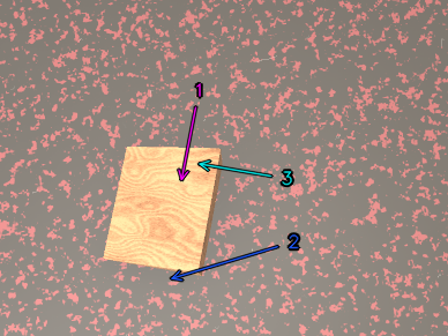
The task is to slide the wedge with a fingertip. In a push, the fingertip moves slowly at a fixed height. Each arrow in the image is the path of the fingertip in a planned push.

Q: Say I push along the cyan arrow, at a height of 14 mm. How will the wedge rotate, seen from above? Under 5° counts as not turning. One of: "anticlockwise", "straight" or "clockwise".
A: anticlockwise
